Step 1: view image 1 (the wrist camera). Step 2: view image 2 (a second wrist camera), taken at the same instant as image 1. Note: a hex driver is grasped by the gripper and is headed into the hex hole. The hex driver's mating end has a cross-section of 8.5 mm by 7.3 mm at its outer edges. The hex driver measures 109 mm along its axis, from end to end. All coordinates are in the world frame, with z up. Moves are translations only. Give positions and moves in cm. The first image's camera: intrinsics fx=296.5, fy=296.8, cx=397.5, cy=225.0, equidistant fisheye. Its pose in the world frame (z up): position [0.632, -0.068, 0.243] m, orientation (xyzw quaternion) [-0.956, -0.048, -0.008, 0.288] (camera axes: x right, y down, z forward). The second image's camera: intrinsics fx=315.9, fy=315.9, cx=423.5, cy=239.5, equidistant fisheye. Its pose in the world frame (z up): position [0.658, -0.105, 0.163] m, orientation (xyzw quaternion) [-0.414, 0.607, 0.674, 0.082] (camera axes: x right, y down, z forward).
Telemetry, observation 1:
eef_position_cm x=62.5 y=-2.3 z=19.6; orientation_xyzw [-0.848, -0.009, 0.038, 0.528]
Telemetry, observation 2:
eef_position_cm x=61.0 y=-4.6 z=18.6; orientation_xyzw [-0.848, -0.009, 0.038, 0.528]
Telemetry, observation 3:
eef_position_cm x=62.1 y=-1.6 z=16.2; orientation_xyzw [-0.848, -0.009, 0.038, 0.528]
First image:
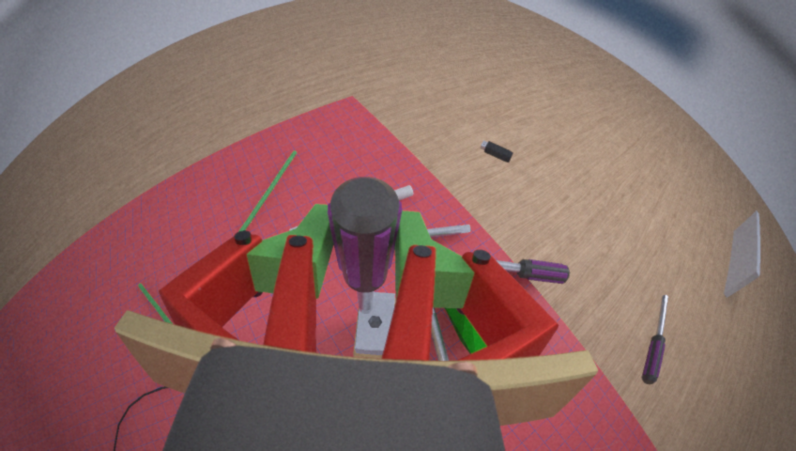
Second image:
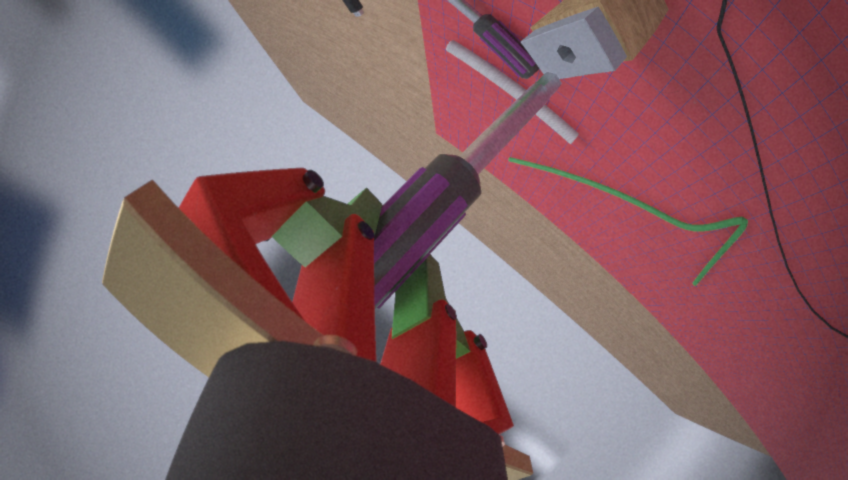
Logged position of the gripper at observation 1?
x=62.5 y=-2.3 z=19.6
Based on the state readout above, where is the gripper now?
x=62.1 y=-1.6 z=16.2
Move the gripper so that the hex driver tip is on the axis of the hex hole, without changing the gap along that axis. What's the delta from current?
x=0.6 y=-0.5 z=0.0
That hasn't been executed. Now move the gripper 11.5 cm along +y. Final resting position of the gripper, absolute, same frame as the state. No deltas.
x=62.1 y=9.9 z=16.2
